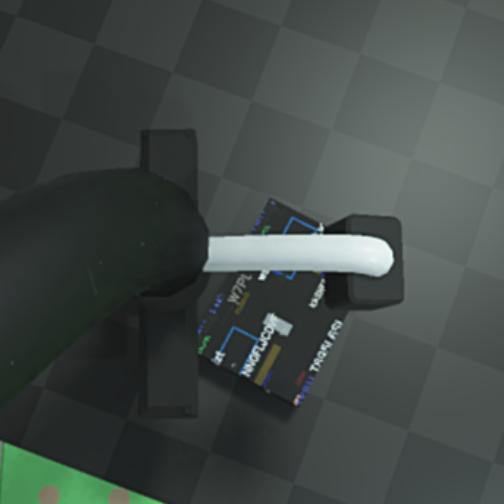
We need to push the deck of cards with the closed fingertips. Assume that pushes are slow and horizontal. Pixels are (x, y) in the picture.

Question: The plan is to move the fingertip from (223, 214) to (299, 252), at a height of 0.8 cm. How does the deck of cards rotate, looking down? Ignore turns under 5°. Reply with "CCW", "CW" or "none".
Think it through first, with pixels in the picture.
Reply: In the picture, it goes mostly right.
The center of mass is at (283, 303).
The push's line passes above the center of mass.
Pushing right, above the center of mass, turns it clockwise.
Answer: CW
